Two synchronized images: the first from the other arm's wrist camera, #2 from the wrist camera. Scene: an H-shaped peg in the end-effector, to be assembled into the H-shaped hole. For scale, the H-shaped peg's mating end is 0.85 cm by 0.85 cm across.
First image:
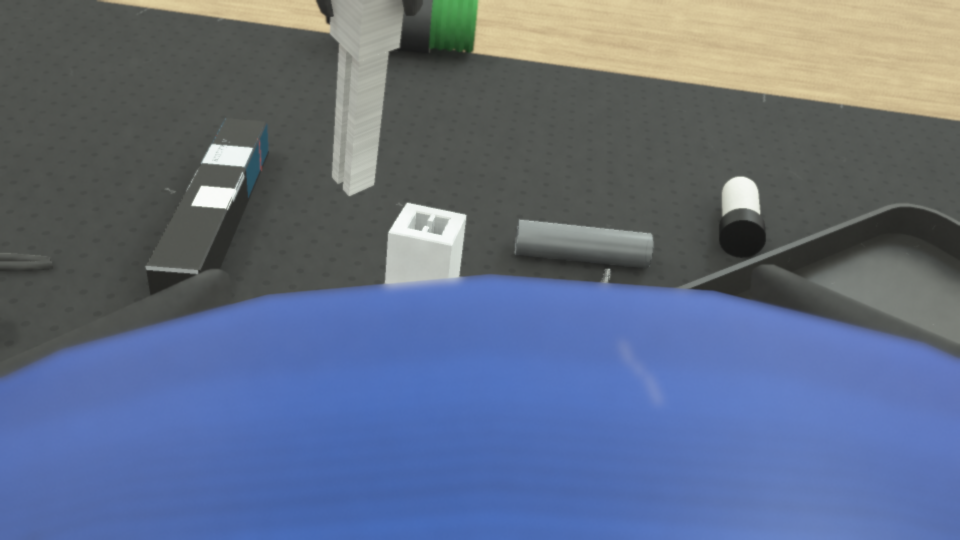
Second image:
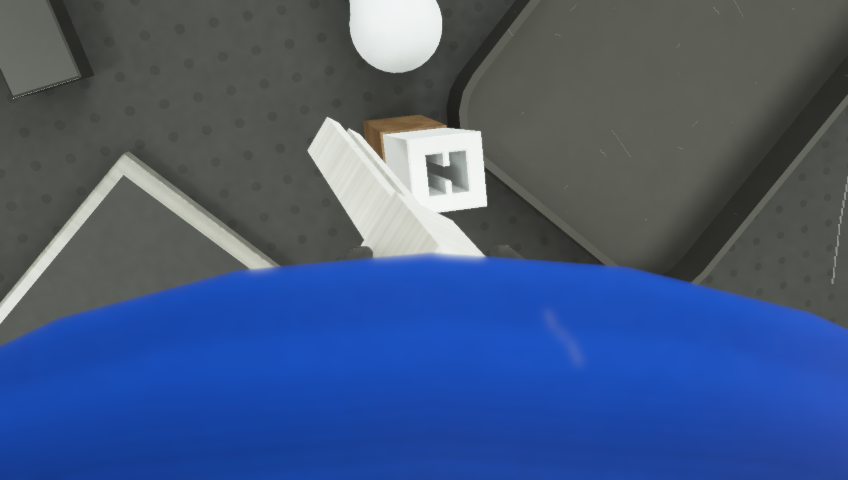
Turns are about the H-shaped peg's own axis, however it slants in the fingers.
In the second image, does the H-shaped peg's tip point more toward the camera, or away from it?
away
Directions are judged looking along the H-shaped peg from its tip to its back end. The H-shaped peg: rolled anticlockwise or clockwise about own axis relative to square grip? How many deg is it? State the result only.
anticlockwise, 35°
